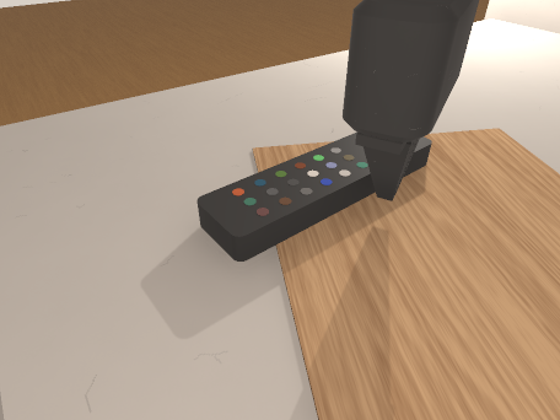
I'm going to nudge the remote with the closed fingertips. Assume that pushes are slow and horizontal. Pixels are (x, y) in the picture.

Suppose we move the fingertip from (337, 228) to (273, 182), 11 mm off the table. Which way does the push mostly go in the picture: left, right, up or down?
left

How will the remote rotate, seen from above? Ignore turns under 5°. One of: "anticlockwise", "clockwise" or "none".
clockwise
